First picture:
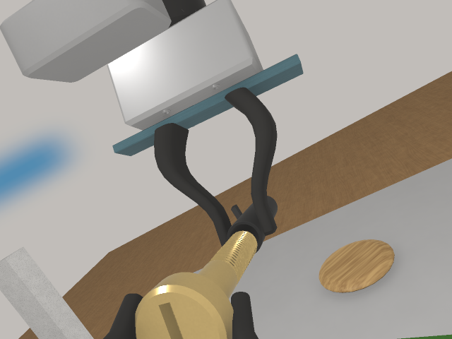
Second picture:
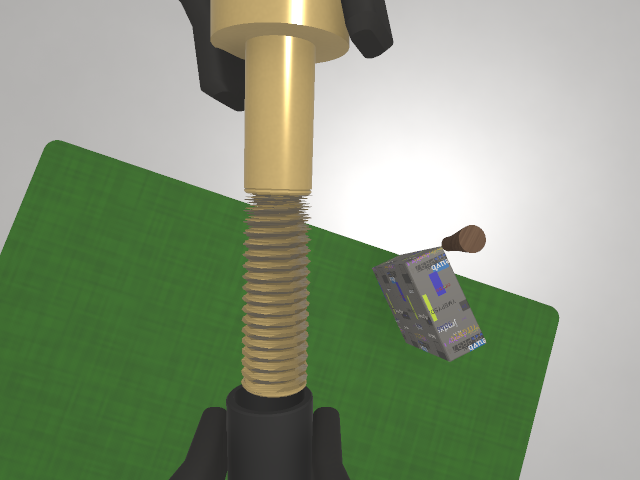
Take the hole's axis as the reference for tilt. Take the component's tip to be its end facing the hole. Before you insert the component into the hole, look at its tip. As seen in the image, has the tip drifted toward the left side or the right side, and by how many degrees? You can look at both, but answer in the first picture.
The right side, 2 degrees
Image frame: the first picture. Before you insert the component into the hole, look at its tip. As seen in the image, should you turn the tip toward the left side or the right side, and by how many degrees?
The left side, 2 degrees
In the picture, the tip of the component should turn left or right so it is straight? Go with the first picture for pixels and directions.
left
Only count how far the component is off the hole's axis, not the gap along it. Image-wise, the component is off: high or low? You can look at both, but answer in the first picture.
Low
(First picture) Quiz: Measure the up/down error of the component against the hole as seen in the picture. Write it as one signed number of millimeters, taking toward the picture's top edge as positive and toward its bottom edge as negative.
-2.5 mm
